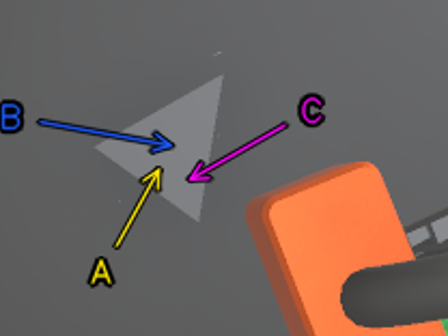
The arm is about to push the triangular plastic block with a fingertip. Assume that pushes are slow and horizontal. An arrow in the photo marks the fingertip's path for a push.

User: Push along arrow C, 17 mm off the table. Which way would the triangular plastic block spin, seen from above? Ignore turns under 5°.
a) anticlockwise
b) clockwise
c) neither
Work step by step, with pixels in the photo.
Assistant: The push goes from [285, 125] to [190, 179].
In the photo, it goes mostly left.
The center of mass is at [171, 146].
The push's line passes below the center of mass.
Pushing left, below the center of mass, turns it clockwise.
Answer: b
